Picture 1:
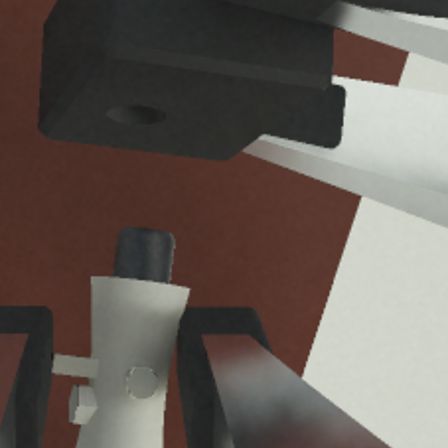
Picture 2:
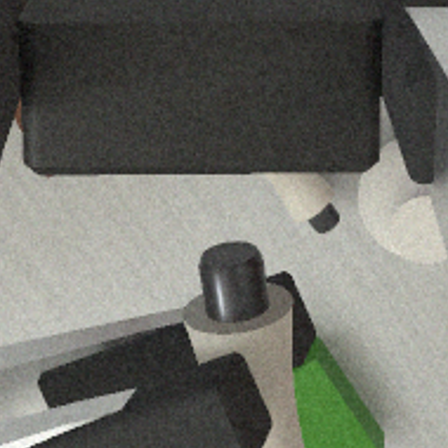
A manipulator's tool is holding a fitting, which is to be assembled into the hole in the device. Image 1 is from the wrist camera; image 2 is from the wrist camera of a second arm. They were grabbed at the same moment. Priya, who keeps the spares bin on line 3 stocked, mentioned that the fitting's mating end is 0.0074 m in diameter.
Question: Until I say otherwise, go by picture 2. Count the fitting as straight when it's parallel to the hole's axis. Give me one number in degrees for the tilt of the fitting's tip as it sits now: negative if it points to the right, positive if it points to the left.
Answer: +8°

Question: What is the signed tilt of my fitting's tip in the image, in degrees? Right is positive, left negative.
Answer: -8°

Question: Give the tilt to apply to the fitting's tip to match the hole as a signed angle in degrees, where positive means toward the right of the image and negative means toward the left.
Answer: +8°

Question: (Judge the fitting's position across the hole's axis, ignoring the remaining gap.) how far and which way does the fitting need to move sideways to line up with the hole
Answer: 1.4 mm left

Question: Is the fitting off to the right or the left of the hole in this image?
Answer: The right

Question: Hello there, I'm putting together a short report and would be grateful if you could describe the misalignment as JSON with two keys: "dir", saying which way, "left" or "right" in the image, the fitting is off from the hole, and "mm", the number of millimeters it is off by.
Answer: {"dir": "right", "mm": 1.4}

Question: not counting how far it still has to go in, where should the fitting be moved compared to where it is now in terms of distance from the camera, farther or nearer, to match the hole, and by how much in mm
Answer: farther, 2.4 mm

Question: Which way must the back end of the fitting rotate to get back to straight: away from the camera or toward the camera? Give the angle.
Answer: Toward the camera, 3°

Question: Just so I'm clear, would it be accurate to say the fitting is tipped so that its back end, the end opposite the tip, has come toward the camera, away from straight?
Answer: No
